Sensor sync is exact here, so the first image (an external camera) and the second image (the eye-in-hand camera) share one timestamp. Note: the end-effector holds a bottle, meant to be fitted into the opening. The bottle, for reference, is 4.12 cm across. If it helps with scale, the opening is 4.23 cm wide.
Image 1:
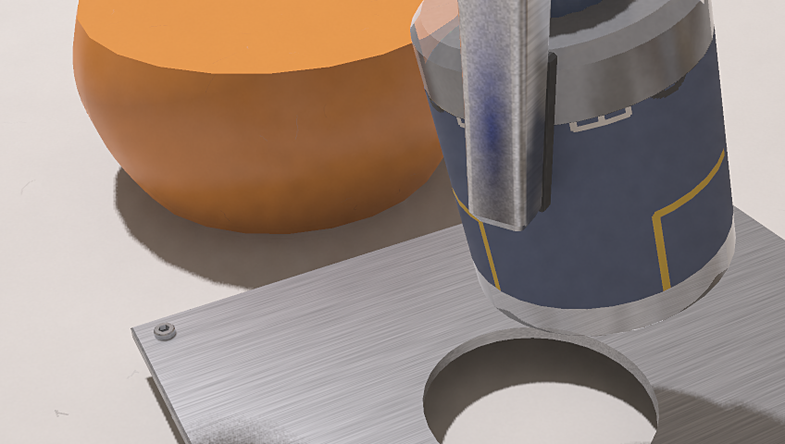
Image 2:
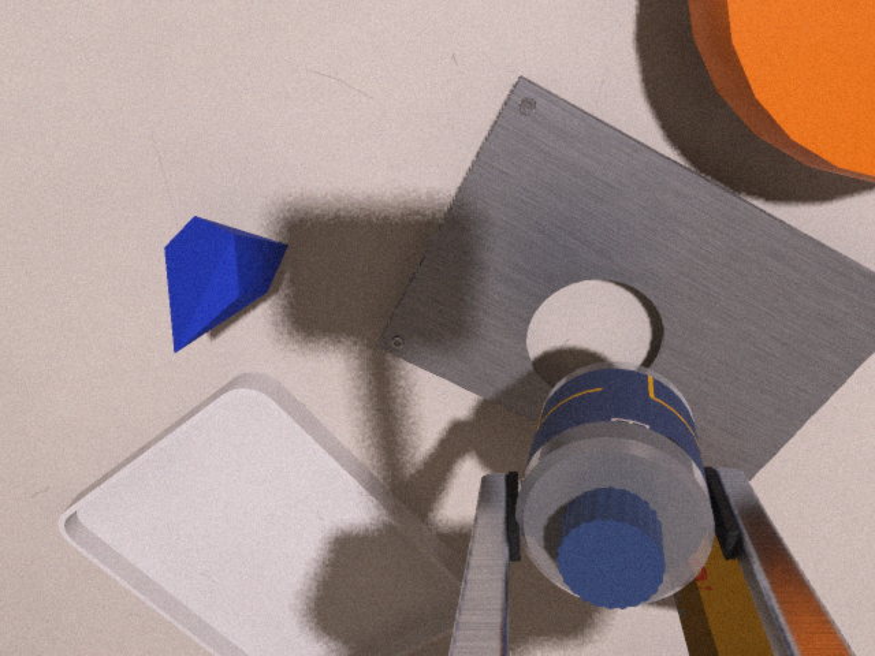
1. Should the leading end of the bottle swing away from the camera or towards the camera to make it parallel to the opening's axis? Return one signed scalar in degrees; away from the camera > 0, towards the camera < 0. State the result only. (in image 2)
-12
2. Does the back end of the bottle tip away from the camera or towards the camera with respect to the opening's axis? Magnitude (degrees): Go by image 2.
12° towards
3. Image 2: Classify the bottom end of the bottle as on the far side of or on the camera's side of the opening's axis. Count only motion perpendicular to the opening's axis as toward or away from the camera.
far side
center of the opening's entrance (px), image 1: (539, 400)
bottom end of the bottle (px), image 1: (604, 256)
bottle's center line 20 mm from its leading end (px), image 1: (584, 155)
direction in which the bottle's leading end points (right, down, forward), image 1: [0.25, 0.79, 0.56]
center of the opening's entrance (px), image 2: (594, 341)
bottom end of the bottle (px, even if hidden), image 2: (615, 429)
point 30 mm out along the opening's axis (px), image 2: (606, 394)
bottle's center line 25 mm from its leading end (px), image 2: (613, 474)
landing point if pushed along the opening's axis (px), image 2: (600, 366)
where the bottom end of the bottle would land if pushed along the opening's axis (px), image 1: (590, 410)
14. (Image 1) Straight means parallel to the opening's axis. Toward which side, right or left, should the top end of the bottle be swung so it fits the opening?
right
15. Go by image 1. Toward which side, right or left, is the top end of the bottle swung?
left
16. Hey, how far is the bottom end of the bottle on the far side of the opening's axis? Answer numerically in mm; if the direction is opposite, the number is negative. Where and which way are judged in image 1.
-1
